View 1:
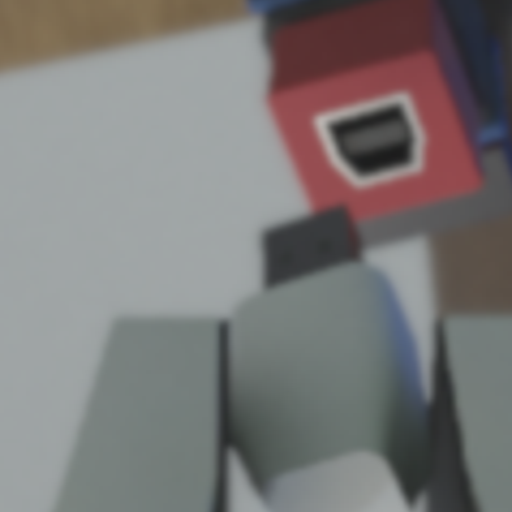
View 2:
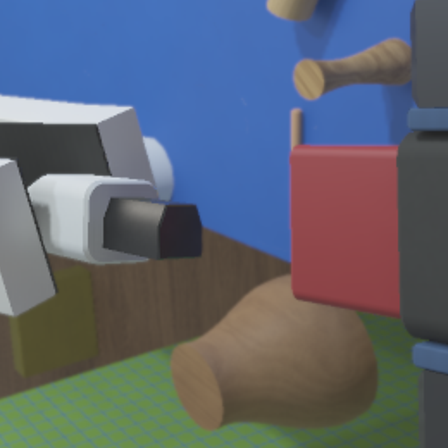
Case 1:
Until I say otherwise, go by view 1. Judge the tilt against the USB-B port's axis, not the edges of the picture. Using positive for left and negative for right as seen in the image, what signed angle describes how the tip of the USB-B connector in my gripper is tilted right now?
4.8°
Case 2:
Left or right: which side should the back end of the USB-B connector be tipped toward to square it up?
Left
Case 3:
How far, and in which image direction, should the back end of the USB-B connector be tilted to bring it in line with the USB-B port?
4.8° to the left
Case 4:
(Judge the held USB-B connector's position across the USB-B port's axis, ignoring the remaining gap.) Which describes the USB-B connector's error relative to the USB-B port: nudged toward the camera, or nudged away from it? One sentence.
It's nudged toward the camera.
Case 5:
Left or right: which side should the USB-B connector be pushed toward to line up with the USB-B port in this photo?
right
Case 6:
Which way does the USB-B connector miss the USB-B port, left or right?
left
